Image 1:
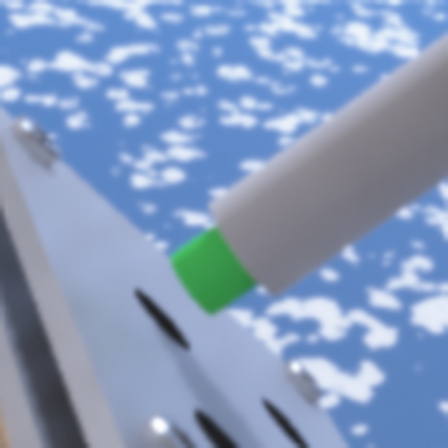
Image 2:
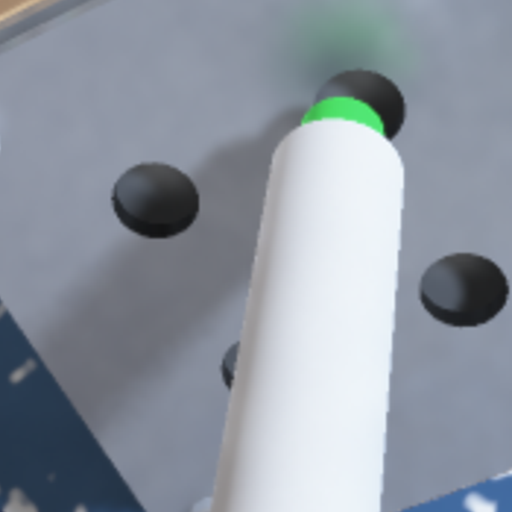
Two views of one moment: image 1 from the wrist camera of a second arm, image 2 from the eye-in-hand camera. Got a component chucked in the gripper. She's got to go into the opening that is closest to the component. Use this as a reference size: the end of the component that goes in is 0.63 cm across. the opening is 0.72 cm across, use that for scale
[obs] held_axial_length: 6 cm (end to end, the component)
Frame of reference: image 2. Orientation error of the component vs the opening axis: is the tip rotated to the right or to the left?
Right
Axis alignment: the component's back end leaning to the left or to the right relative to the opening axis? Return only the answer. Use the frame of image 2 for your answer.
Left
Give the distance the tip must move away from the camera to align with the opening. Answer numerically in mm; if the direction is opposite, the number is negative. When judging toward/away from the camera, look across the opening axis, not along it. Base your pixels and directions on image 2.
0.5
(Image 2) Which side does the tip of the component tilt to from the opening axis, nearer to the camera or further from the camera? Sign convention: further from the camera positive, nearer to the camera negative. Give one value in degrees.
-7
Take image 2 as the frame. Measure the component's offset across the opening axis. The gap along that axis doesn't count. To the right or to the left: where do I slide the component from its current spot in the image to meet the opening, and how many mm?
To the right, 1.3 mm
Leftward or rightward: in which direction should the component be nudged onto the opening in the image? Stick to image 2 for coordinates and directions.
Rightward
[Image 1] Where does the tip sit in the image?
(191, 286)
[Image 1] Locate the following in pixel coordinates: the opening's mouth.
(162, 319)
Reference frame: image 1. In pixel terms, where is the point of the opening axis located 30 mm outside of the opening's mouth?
(421, 83)
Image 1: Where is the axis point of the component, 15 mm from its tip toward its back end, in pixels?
(335, 184)
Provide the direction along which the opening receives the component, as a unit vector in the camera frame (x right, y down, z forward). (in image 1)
[-0.72, 0.66, 0.23]
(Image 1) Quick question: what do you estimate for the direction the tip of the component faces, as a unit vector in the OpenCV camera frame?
[-0.78, 0.55, 0.29]
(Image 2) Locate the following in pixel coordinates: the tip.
(342, 129)
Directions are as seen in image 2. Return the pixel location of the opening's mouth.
(359, 110)
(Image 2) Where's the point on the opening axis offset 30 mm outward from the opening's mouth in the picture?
(362, 338)
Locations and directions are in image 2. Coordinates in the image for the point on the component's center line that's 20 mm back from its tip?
(320, 304)
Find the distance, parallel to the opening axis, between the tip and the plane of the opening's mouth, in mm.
4.1 mm
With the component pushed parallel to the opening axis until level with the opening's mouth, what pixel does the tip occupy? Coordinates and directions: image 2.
(342, 104)
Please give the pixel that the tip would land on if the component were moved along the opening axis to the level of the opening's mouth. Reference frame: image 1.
(157, 317)
